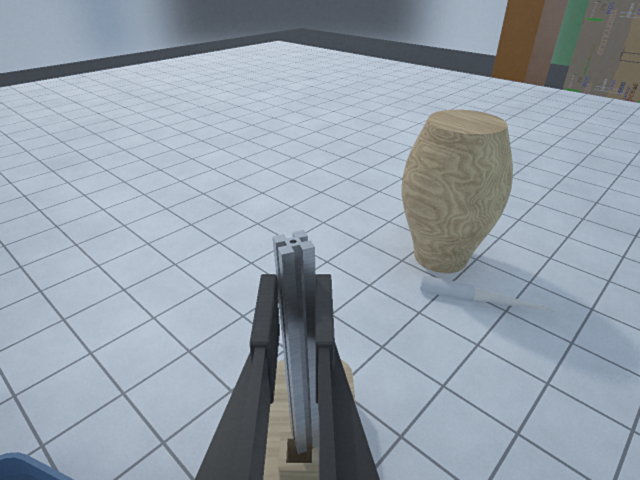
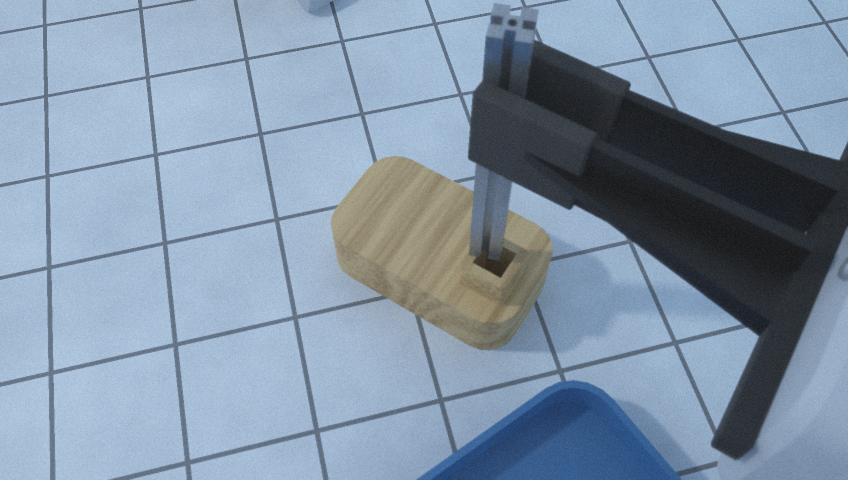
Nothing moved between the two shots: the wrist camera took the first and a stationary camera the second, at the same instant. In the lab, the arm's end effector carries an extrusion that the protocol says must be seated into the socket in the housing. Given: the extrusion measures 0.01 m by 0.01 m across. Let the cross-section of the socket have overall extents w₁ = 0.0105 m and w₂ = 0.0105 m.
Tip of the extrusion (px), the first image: (305, 439)
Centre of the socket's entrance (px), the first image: (299, 450)
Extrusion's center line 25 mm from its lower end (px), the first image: (303, 401)
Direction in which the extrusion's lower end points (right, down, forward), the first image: [0.03, 0.84, 0.55]
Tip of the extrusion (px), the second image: (486, 244)
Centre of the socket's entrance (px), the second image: (494, 258)
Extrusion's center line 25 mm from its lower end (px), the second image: (491, 204)
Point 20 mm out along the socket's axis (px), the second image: (499, 226)
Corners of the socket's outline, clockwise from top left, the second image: (488, 238), (516, 253), (500, 278), (472, 262)
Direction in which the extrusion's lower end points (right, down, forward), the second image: [0.01, 0.49, 0.87]
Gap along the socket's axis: 0.8 mm
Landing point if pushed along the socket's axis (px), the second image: (486, 245)
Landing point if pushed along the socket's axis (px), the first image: (305, 440)

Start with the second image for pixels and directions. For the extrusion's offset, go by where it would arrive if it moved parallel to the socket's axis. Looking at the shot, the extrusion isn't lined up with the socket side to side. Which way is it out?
Left

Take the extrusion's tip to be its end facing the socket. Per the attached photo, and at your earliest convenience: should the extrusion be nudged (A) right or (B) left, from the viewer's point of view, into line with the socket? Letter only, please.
A

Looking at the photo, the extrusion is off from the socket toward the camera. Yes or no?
No

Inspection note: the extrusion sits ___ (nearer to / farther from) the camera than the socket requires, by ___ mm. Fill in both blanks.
Farther from, 4.1 mm

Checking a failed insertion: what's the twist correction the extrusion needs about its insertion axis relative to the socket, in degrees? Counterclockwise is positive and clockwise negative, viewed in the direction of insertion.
-20°

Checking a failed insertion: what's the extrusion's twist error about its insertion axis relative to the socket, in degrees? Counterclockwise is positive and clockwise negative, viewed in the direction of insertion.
20°

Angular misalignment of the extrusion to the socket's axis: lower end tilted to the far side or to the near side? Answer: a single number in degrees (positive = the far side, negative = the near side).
1

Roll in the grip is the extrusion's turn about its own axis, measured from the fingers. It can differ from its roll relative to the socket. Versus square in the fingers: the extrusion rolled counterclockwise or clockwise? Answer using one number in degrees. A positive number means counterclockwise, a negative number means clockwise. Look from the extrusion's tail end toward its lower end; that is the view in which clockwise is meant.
20

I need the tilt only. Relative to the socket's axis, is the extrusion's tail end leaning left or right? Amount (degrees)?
0°

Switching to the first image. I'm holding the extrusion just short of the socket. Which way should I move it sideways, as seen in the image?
Left.

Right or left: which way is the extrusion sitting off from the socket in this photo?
right
